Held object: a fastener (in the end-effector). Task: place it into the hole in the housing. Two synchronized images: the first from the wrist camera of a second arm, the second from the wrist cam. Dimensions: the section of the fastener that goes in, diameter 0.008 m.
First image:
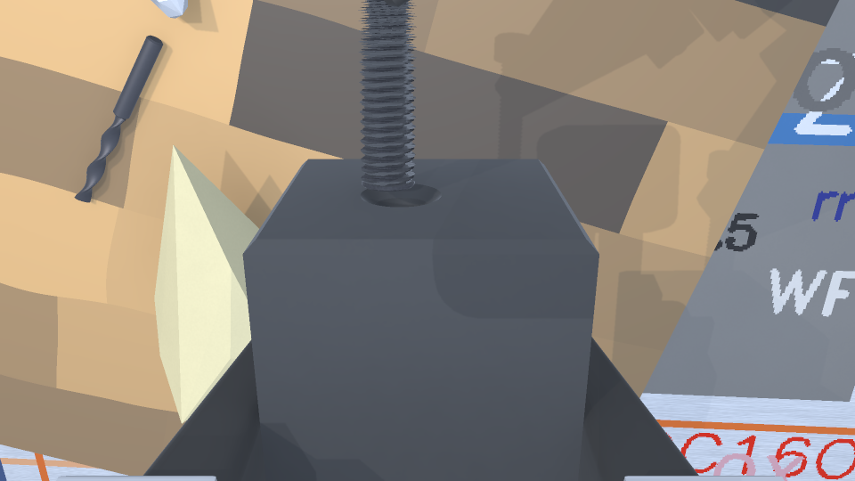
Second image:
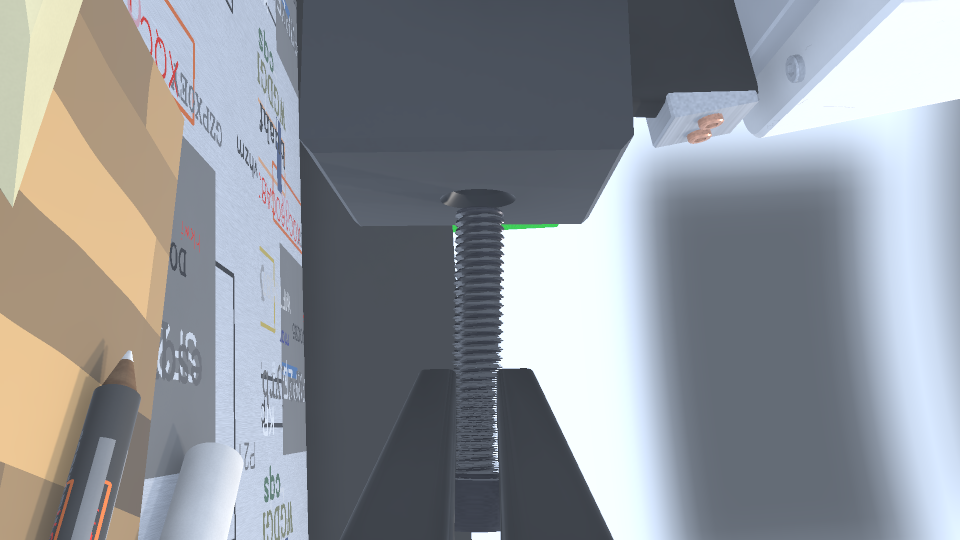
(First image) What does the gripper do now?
Move the fastener 1.9 mm right. Then push it straight in.
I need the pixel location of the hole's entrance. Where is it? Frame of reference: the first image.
(400, 194)
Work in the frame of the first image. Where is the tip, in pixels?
(388, 185)
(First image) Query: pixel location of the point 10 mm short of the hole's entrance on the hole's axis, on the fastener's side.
(400, 127)
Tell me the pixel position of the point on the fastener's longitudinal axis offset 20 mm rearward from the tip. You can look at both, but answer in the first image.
(387, 42)
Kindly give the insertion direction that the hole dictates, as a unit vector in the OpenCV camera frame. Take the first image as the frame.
[0.00, 0.93, 0.36]
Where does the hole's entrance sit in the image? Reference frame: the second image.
(477, 199)
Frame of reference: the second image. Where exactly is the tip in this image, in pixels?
(480, 212)
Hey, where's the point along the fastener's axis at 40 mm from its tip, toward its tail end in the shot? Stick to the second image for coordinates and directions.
(475, 471)
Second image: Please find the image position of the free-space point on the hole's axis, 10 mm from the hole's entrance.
(478, 262)
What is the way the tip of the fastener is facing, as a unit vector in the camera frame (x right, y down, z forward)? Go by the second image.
[0.02, -0.98, 0.19]
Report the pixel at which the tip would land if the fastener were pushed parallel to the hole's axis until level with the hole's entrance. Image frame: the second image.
(479, 202)
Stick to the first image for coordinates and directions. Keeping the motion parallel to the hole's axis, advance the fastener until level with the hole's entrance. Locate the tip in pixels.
(388, 195)
